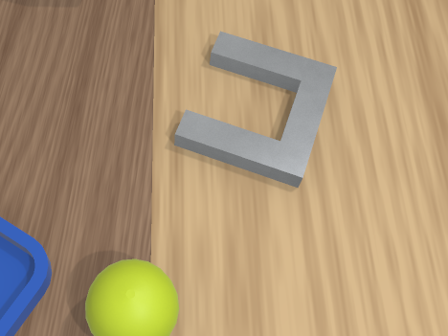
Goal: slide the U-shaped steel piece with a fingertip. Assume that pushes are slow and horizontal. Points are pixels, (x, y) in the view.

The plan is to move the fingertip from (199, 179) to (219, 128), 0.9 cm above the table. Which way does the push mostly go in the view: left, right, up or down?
up

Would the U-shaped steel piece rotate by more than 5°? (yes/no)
yes
